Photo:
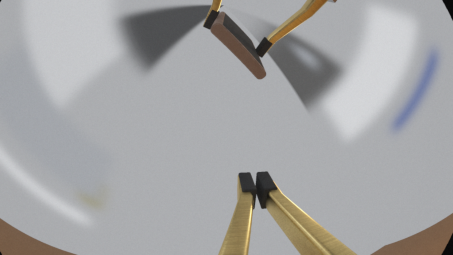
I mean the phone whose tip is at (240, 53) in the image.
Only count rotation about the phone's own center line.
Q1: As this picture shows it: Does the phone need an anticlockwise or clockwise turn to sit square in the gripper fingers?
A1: anticlockwise
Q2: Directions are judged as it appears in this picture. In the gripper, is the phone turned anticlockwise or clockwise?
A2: clockwise
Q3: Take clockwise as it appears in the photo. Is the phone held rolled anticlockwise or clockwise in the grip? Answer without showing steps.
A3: clockwise
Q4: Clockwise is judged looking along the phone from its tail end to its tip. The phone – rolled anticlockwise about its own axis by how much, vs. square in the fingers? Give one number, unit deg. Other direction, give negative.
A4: 18
